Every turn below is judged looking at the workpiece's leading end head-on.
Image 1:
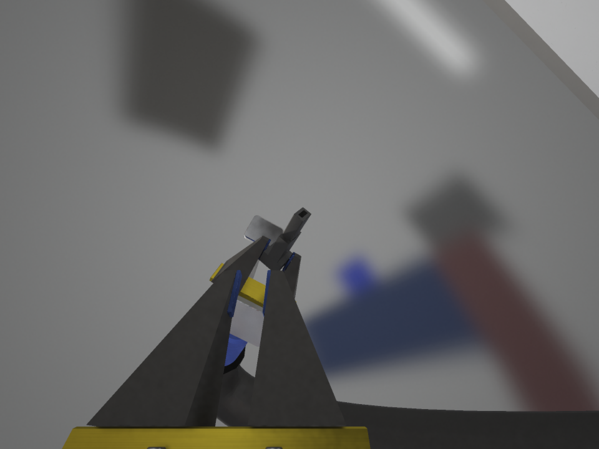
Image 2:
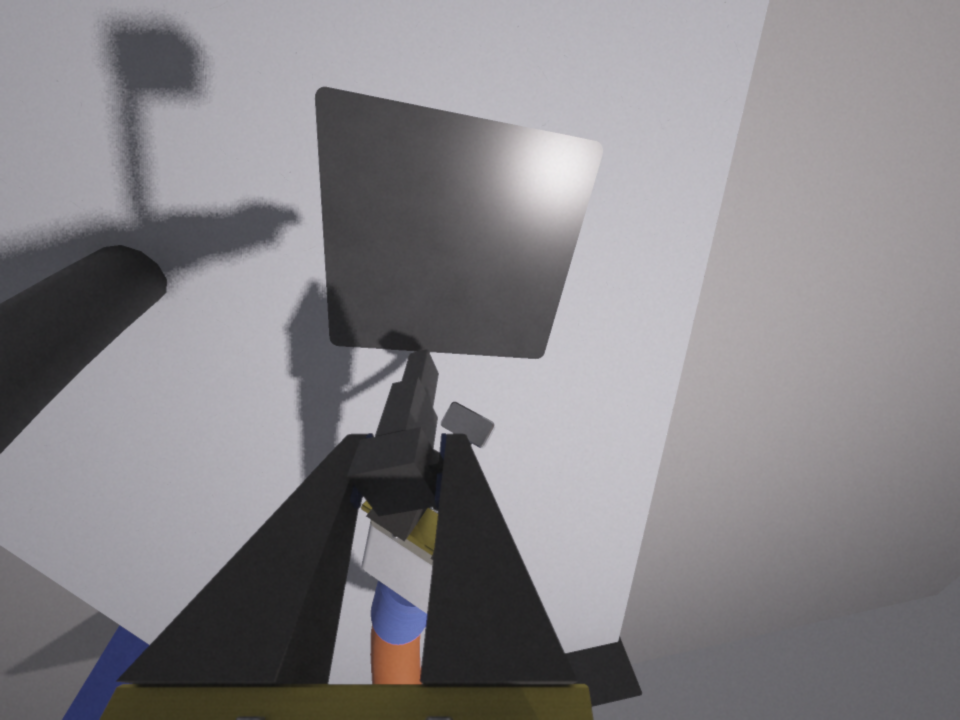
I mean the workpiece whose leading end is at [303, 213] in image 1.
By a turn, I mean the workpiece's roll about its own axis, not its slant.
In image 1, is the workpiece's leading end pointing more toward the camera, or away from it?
Toward
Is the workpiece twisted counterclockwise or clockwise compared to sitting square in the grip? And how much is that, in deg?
16.4° clockwise
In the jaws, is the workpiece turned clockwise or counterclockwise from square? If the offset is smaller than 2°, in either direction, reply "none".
Clockwise
